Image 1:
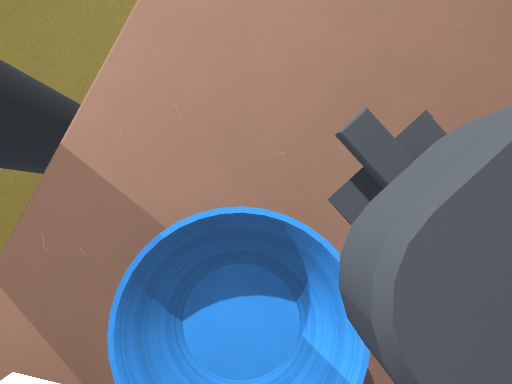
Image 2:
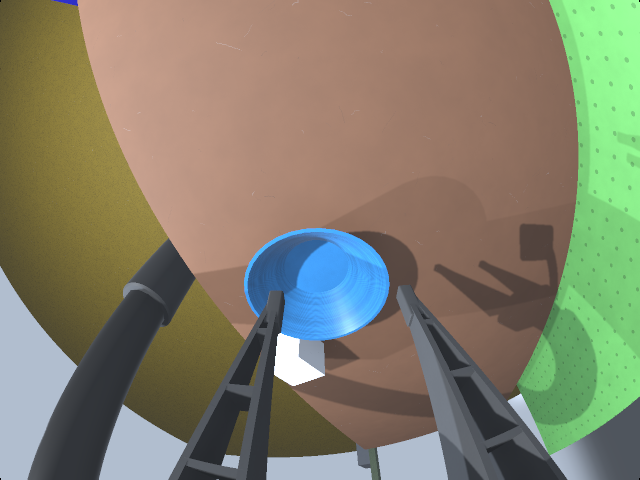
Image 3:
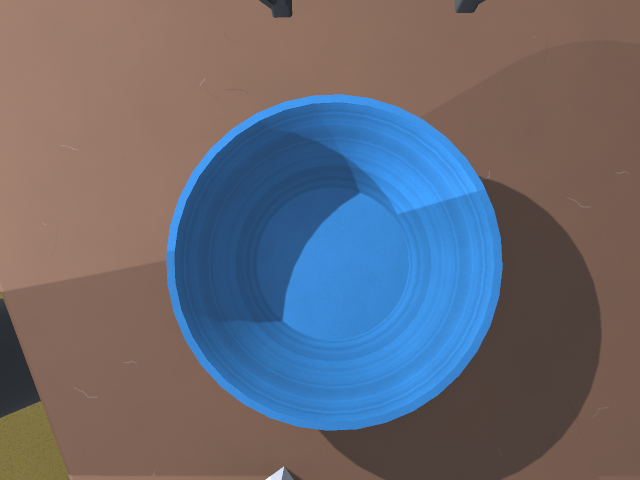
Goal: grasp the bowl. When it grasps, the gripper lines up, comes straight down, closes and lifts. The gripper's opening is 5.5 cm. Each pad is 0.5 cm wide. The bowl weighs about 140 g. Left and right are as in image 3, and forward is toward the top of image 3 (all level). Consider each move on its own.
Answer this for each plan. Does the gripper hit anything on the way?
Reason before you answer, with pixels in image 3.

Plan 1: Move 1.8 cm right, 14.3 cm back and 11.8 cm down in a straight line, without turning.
Path of the gripper's tip: (373, 3) to (400, 388)
Height above the table: 14.9 cm to 3.1 cm
After 15.5 cm, a finger hits the bowl at (473, 345).
Answer: Yes.

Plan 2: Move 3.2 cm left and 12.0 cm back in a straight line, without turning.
Path of the gripper's tip: (373, 3) to (277, 358)
Height above the table: 14.9 cm to 14.9 cm
Nothing is in the way.
Answer: No.

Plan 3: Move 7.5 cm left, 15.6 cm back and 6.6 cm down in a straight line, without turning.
Path of the gripper's tip: (373, 3) to (178, 436)
Height above the table: 14.9 cm to 8.3 cm
Nothing is in the way.
Answer: No.
